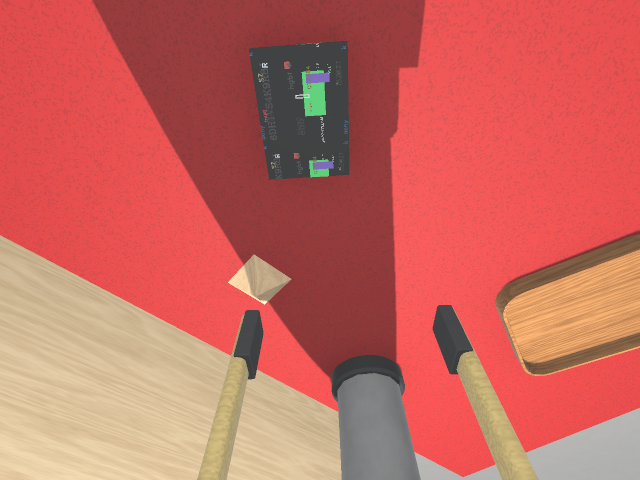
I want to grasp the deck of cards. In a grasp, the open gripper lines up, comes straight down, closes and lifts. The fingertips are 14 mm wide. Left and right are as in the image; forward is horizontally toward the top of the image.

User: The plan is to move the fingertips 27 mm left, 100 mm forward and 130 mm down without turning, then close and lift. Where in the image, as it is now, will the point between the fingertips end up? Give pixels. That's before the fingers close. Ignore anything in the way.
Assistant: (300, 71)

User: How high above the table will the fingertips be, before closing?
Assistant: 7 mm

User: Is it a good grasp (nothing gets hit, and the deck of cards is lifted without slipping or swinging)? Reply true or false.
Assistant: true

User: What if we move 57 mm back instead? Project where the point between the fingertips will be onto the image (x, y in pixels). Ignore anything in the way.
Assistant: (343, 387)

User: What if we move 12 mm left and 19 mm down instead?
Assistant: (323, 294)

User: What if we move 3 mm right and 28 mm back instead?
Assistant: (350, 355)

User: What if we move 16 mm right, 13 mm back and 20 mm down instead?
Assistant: (372, 309)

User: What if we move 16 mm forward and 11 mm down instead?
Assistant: (347, 281)

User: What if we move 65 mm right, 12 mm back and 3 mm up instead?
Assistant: (475, 341)

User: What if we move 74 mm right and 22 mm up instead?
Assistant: (518, 355)

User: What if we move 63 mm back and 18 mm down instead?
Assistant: (341, 367)
